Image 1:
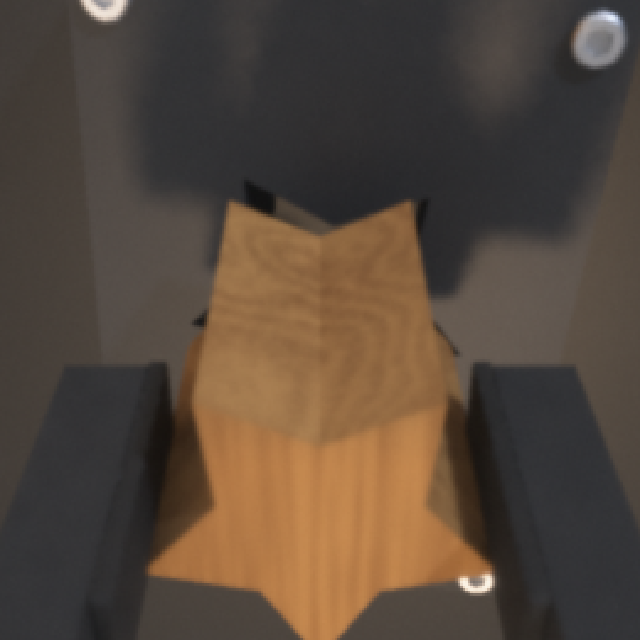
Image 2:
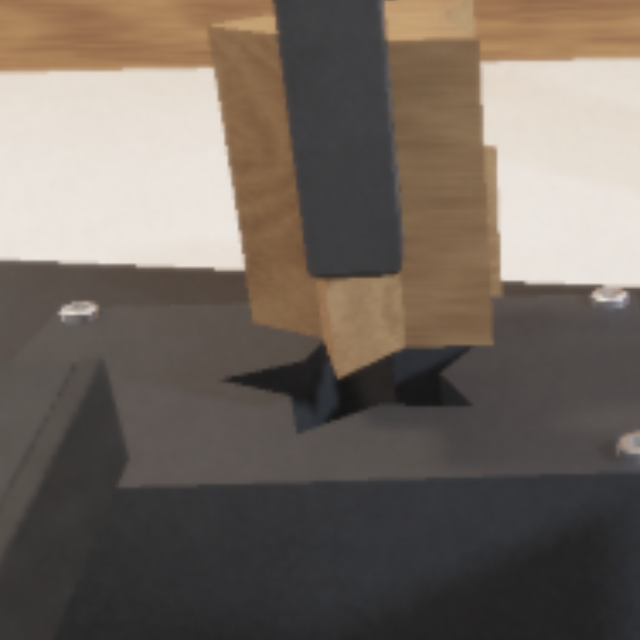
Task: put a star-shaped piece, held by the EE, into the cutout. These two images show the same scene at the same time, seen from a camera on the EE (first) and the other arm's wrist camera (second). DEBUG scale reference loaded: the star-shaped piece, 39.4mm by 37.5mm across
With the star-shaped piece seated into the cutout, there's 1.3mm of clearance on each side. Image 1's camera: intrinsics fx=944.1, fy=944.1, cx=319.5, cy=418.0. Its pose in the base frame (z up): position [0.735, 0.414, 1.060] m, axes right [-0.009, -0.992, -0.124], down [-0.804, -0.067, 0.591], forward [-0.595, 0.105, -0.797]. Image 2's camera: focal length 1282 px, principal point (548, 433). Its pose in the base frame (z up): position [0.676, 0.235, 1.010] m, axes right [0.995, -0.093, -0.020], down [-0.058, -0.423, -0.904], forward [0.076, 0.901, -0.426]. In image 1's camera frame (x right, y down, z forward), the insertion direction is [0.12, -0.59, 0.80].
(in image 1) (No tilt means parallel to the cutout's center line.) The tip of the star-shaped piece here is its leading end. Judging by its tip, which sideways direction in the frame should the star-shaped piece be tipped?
Right
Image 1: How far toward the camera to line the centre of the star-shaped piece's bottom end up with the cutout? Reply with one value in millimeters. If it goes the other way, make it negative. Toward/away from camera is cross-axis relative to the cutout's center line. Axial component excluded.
-4.4
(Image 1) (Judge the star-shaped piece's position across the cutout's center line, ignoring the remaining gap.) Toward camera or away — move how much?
4.4 mm away from the camera.
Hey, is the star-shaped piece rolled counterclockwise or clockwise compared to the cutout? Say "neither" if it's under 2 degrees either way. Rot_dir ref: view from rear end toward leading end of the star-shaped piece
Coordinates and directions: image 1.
Counterclockwise
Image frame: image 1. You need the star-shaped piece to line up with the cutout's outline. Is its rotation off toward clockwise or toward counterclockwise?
It's off toward counterclockwise.
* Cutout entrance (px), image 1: (327, 301)
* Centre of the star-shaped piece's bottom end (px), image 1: (319, 308)
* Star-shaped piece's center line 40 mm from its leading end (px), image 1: (319, 490)
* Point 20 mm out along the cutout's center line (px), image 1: (310, 371)
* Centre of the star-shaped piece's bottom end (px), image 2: (384, 315)
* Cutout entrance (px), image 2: (361, 375)
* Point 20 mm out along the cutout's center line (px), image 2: (350, 258)
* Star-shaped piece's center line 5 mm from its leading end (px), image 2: (381, 287)
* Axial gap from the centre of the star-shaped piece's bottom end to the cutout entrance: 10.2 mm
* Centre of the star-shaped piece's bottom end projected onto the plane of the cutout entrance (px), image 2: (389, 374)
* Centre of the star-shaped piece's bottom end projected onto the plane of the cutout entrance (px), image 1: (328, 275)
